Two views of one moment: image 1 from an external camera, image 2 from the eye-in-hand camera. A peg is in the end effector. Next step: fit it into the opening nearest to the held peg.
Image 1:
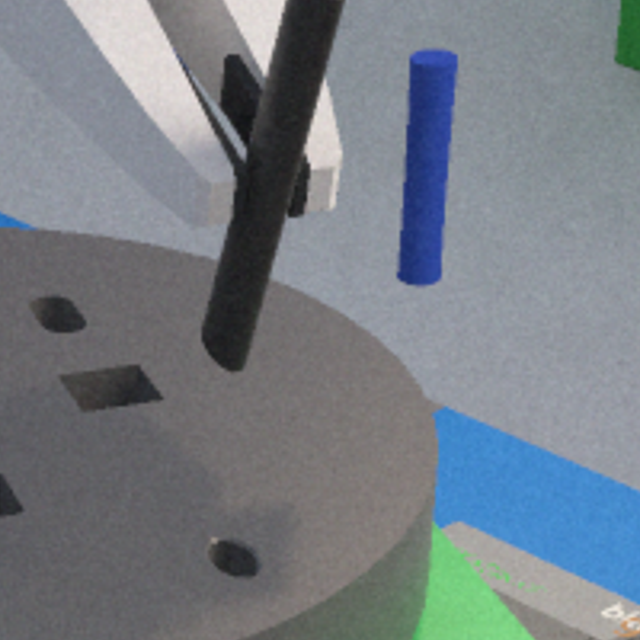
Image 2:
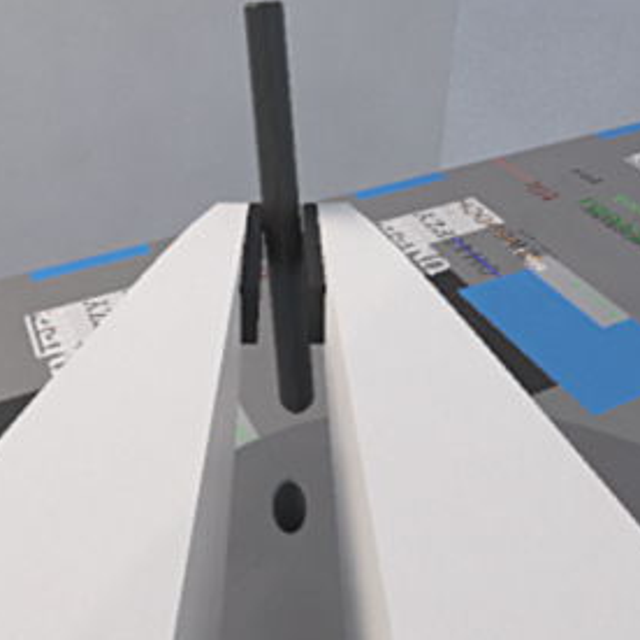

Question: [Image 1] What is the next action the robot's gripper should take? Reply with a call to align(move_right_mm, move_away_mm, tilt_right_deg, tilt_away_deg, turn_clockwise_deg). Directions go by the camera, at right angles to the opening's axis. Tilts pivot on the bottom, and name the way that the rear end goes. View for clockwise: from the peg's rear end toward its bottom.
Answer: align(2.7, -4.2, -10, 14, 0)
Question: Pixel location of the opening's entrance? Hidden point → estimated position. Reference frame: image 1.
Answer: (233, 557)
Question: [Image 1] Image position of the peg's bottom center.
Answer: (223, 348)
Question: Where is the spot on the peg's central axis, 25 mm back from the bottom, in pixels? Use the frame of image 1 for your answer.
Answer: (256, 222)
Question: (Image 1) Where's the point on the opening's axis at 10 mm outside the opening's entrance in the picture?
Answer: (235, 502)
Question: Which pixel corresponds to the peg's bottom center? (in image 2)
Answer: (297, 398)
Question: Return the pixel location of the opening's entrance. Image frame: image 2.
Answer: (290, 505)
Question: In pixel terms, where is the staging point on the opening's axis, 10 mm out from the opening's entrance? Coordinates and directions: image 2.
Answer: (290, 472)
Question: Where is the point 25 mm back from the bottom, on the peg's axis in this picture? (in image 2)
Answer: (285, 267)
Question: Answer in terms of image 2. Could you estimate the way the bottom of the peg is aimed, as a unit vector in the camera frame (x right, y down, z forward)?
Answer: [0.08, 0.97, 0.24]
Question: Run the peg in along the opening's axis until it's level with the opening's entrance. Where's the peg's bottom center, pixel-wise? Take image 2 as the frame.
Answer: (295, 525)
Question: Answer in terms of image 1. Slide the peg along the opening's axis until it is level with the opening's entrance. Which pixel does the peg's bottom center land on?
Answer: (216, 543)
